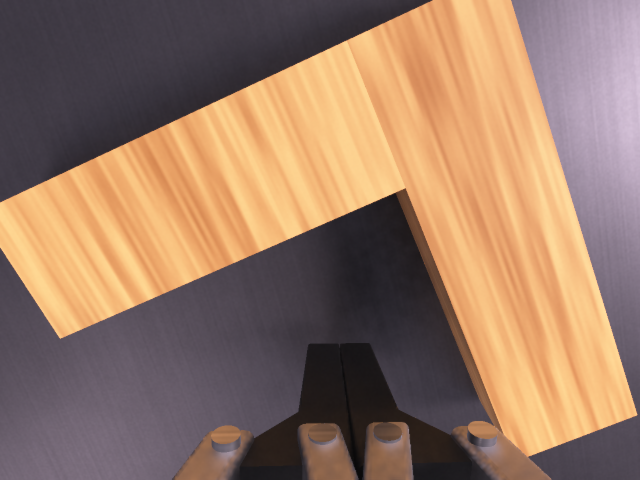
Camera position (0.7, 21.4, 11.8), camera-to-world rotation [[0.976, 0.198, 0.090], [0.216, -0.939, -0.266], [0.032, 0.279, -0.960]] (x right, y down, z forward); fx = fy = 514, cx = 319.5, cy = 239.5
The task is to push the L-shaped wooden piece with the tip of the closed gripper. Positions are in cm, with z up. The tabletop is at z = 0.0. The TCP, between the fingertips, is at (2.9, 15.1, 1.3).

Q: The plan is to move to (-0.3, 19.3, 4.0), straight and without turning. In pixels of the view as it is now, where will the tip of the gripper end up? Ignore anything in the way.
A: (212, 212)

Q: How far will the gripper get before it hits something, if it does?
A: All the way
